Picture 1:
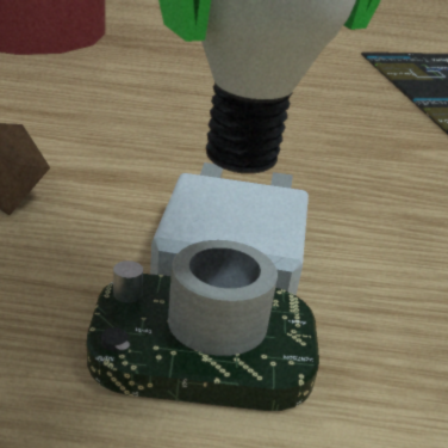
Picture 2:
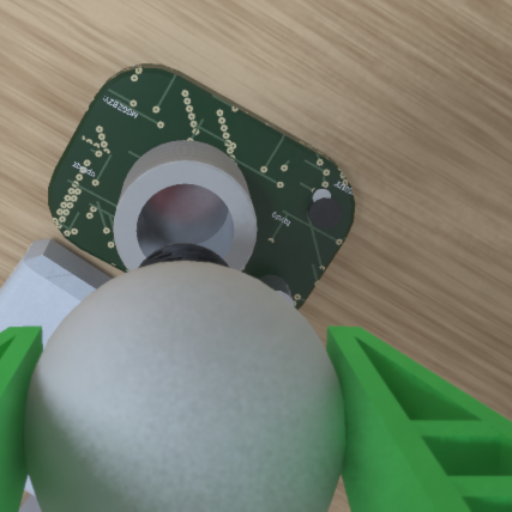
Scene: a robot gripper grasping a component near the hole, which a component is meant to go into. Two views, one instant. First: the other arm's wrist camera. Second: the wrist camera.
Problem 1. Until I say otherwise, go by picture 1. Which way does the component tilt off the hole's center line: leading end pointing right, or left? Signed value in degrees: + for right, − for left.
-2

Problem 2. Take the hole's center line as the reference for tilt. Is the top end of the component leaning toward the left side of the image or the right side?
Right side

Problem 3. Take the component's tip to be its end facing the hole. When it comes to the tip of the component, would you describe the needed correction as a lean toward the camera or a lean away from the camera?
Toward

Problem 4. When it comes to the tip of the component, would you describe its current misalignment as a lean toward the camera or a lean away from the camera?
Away

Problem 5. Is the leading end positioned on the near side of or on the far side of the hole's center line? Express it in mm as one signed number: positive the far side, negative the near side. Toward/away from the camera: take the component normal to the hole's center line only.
0

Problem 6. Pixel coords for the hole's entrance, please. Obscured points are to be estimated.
(224, 267)

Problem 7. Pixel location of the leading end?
(241, 156)

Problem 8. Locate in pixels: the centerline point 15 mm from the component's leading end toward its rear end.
(254, 75)

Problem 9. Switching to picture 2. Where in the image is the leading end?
(183, 294)

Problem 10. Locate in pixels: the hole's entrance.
(185, 230)

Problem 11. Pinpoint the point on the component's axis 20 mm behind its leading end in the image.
(184, 365)

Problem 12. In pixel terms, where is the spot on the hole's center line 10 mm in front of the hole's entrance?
(185, 253)

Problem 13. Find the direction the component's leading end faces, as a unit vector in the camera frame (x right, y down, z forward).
[0.00, -0.18, 0.98]

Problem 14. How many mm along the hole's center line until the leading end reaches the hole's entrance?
25 mm

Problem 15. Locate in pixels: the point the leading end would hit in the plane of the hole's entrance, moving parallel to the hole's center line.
(184, 229)

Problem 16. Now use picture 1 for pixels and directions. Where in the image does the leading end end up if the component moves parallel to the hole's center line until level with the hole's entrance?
(226, 267)
